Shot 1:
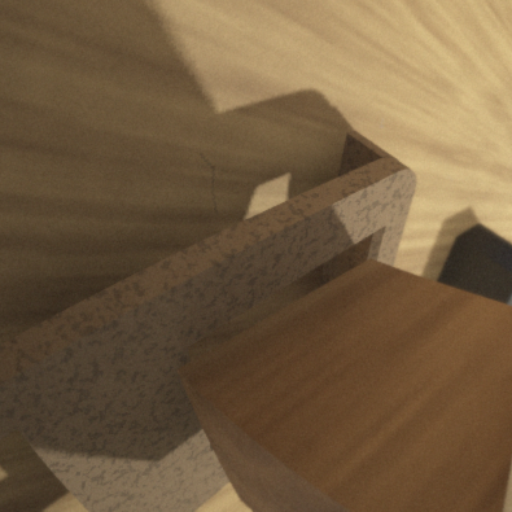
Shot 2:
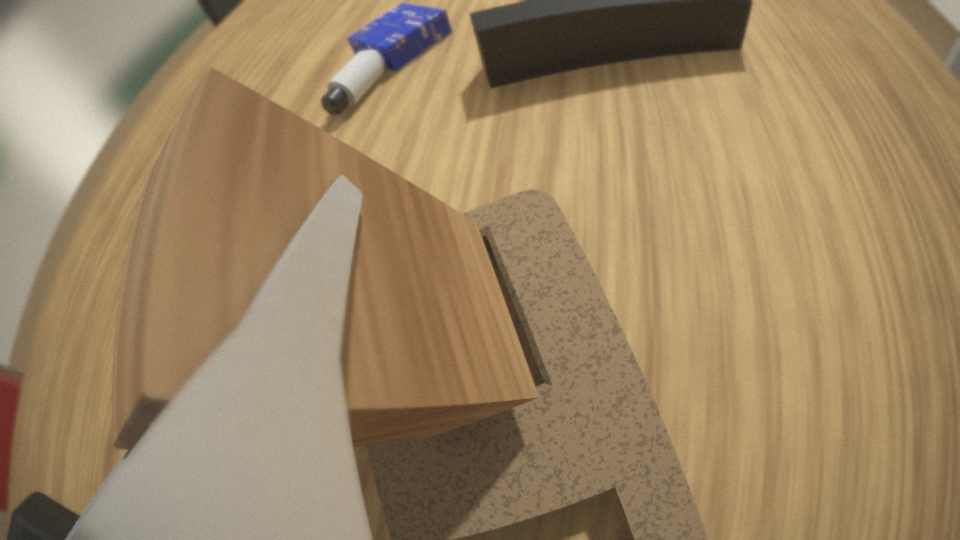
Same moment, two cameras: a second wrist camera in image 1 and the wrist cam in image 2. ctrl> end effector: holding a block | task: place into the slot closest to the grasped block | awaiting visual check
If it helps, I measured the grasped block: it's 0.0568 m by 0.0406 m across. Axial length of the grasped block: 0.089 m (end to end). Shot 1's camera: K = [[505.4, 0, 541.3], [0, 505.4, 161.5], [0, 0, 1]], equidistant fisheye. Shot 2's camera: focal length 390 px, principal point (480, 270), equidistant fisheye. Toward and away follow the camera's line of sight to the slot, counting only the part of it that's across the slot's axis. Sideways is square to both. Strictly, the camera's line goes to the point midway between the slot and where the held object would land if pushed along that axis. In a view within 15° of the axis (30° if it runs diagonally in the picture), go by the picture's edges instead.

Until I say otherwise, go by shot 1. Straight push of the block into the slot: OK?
No. Swing the block's rear end 8° down in the image and 21° away from the camera, pivoting on its tip. Move the block 6 mm up in the image and 3 mm away from the camera. Then push it straight in.
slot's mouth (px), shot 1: (293, 341)
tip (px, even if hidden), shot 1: (300, 378)
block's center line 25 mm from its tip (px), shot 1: (379, 424)
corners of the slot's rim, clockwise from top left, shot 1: (192, 351), (379, 234), (356, 333), (215, 444)
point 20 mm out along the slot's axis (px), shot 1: (352, 392)
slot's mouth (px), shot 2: (453, 323)
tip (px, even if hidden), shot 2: (451, 331)
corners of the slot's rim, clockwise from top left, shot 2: (381, 273), (485, 232), (544, 382), (417, 425)
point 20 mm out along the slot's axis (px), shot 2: (435, 300)
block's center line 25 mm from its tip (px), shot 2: (394, 320)
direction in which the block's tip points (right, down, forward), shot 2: [0.53, 0.24, 0.81]
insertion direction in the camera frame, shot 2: [0.20, 0.44, 0.87]
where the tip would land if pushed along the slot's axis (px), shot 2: (458, 339)
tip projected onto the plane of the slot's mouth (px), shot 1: (275, 354)
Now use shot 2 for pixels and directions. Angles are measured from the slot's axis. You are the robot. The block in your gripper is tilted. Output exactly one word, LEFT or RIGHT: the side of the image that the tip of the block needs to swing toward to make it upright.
LEFT
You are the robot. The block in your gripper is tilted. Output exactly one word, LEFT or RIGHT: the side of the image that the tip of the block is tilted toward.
RIGHT
